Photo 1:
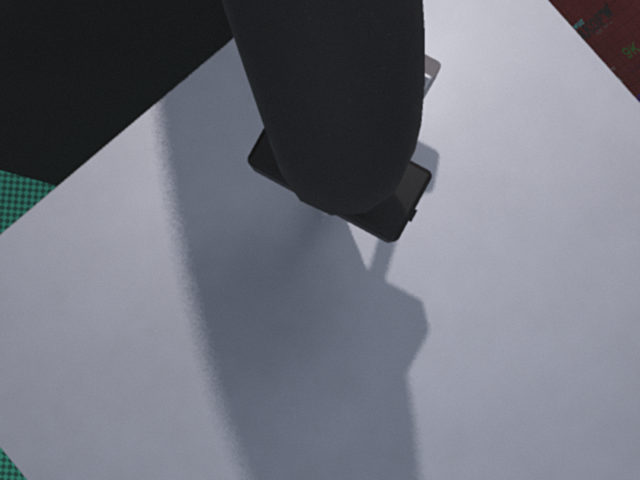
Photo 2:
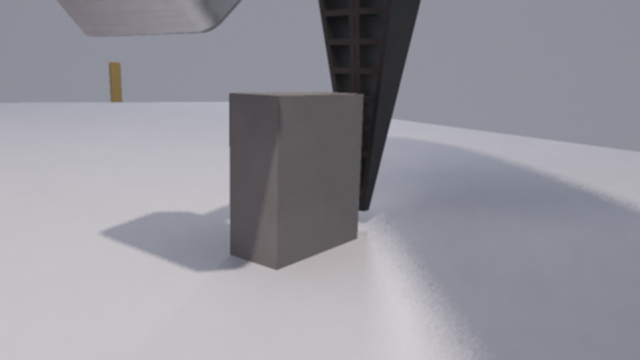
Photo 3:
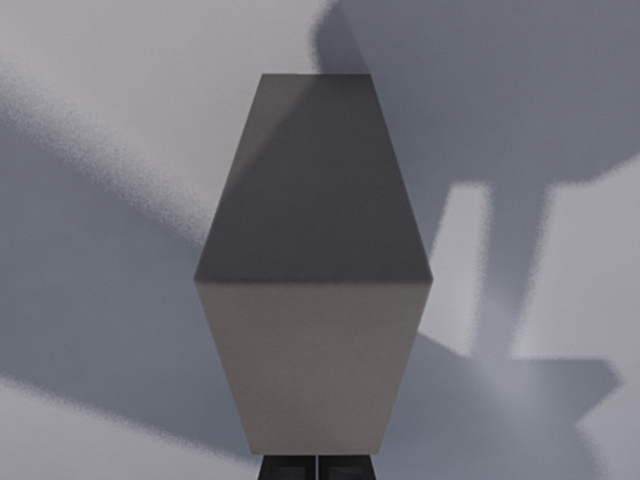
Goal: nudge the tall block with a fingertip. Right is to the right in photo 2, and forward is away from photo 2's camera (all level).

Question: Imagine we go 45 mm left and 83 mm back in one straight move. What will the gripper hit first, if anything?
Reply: The tall block
